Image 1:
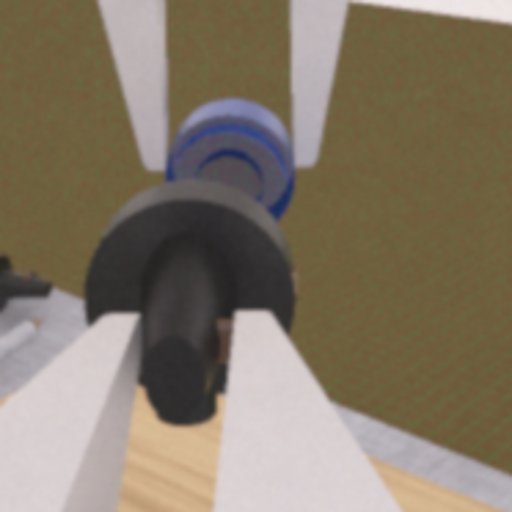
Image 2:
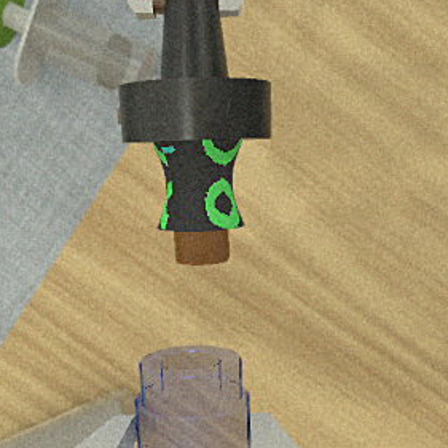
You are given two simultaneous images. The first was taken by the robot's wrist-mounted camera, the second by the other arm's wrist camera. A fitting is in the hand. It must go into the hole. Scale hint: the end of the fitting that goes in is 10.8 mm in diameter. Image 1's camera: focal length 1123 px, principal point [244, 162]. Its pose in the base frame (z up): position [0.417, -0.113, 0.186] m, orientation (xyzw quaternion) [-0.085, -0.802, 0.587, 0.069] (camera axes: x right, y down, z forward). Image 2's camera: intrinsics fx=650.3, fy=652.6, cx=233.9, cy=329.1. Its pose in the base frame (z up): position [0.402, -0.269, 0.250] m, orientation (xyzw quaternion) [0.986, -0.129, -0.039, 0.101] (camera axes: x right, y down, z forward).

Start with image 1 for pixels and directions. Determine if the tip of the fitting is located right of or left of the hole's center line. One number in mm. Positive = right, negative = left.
-3.2
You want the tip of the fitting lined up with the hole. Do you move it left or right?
right
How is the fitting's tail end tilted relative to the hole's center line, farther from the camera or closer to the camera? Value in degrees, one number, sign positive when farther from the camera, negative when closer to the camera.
-0.1
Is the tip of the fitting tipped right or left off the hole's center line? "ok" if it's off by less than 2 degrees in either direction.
ok
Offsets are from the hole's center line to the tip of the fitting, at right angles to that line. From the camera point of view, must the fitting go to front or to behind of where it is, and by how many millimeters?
To front, 1.0 mm
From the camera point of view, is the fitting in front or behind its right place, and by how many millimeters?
Behind, 1.0 mm
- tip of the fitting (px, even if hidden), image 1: [203, 227]
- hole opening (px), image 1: [228, 190]
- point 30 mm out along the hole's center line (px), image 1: [220, 243]
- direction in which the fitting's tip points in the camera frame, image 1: [0.02, -0.24, 0.97]
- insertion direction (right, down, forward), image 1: [0.02, -0.24, 0.97]
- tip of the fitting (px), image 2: [202, 260]
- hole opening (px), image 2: [190, 359]
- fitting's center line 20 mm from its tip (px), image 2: [198, 156]
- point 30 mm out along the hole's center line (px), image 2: [183, 212]
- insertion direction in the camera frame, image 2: [0.03, 0.96, 0.27]
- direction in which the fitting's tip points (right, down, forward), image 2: [0.03, 0.96, 0.27]
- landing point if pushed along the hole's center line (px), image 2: [206, 358]
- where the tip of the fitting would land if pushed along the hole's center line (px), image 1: [209, 193]
